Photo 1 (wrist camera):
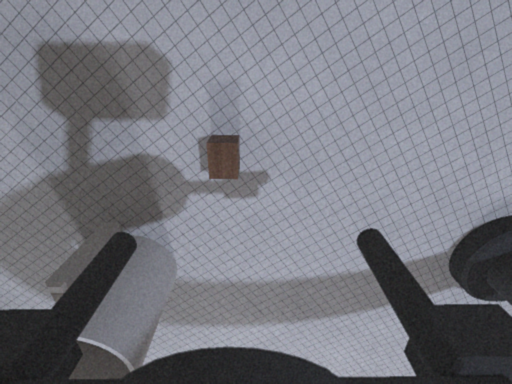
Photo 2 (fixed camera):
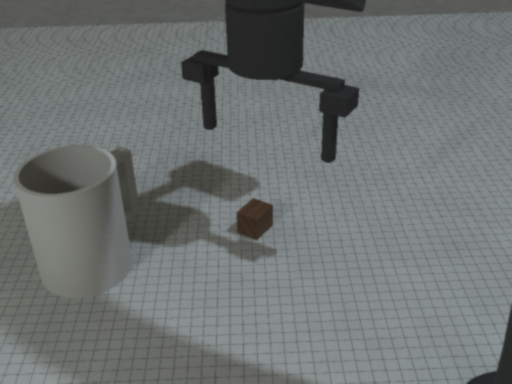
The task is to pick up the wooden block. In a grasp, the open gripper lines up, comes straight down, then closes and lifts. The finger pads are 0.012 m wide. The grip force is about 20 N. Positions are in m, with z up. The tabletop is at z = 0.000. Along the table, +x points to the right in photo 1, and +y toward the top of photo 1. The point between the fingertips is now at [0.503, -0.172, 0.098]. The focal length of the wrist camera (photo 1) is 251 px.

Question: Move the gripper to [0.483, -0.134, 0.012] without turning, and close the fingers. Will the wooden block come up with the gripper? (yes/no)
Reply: no

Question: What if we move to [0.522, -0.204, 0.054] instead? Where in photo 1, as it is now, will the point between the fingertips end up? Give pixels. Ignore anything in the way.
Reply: [277, 235]

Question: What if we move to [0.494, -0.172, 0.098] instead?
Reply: [226, 238]

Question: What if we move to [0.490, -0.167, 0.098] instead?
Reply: [215, 227]

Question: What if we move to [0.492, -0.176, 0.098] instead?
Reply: [221, 244]
